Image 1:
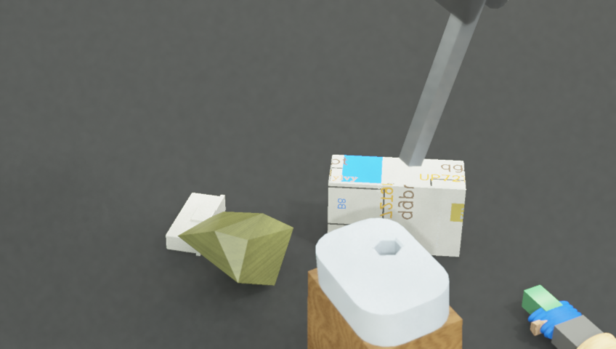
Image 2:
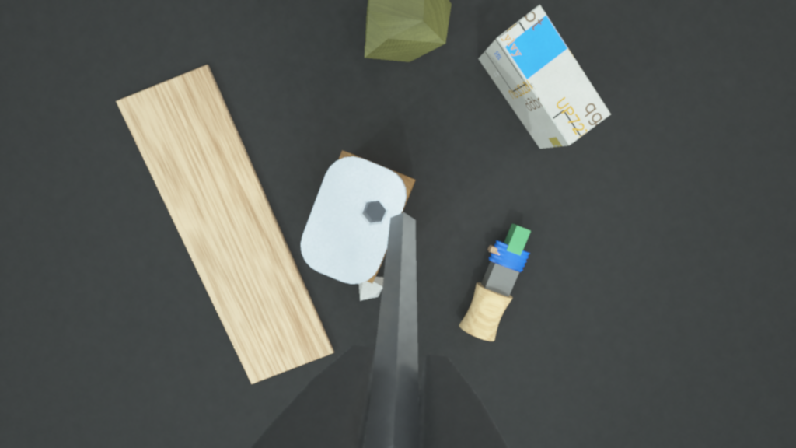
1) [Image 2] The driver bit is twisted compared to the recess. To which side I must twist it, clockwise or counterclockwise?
Clockwise
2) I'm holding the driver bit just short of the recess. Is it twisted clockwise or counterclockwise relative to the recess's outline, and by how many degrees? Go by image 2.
Counterclockwise, 16 degrees.
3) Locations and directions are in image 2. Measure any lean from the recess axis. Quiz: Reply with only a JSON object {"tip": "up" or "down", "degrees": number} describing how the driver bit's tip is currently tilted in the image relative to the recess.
{"tip": "up", "degrees": 20}
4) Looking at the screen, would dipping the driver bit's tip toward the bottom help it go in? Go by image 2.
Yes
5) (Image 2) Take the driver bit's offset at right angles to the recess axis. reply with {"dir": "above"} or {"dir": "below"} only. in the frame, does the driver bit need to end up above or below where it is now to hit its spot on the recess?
{"dir": "above"}
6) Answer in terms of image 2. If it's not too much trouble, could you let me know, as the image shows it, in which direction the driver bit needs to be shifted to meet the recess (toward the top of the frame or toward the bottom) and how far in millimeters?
Toward the top of the frame, 1.7 mm
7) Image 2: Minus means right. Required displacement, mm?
13.0 mm
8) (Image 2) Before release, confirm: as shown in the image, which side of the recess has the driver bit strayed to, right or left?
Right
